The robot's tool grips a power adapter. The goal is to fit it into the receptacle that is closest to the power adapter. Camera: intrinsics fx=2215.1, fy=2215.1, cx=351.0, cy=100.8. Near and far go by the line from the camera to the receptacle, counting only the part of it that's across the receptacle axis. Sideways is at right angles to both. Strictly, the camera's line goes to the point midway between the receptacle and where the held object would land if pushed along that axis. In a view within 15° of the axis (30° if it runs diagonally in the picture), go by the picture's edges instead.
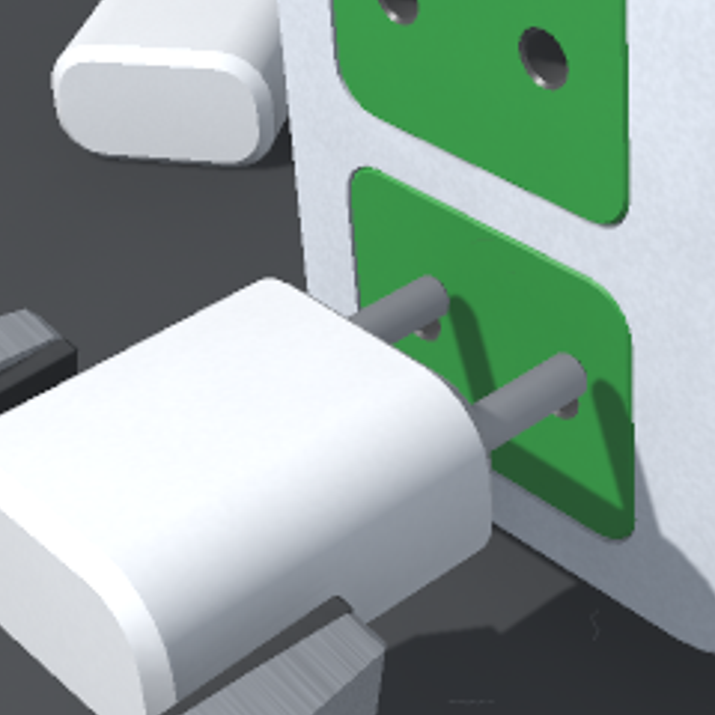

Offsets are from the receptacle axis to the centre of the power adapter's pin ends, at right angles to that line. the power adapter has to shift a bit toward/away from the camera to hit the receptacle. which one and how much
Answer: away, 8.4 mm
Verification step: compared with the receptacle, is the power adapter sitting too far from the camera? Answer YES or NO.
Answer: NO
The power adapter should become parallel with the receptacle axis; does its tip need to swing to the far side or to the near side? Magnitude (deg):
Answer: 1° to the far side
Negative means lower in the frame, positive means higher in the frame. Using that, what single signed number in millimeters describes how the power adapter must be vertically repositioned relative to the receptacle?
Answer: -0.8 mm
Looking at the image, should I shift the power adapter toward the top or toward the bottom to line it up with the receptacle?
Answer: Shift it toward the bottom of the image.
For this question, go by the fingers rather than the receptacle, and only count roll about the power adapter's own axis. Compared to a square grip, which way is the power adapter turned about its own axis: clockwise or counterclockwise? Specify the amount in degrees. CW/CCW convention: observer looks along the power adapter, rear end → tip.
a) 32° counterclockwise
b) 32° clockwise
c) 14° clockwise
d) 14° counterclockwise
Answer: d
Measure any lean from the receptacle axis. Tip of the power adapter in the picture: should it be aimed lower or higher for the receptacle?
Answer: higher
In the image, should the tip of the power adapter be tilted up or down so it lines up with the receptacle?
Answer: up
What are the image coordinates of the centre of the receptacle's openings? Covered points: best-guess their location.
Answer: [485, 352]
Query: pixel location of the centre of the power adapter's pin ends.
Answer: [504, 331]
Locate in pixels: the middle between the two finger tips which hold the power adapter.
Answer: [201, 494]
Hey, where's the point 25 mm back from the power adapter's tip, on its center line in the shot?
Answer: [301, 448]
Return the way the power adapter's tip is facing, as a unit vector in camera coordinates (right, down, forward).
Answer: [0.76, -0.37, 0.53]
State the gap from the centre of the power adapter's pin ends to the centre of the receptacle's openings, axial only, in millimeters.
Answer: 2.5
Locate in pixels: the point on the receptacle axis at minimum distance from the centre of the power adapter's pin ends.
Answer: [467, 363]
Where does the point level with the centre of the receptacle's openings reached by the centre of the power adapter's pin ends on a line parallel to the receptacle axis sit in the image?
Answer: [522, 319]
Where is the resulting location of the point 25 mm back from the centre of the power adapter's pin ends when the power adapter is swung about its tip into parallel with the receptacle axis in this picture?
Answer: [309, 454]
